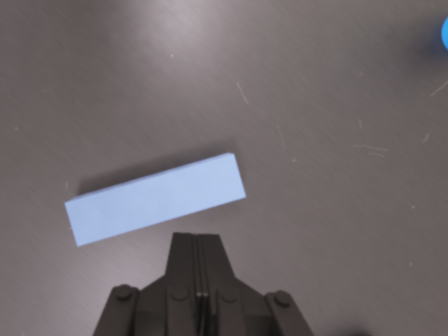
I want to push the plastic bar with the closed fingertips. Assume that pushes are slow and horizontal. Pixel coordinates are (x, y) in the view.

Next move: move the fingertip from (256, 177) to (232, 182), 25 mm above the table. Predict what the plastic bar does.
It slides along with almost no turn.

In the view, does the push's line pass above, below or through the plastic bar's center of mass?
Through it

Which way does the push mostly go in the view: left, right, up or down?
left
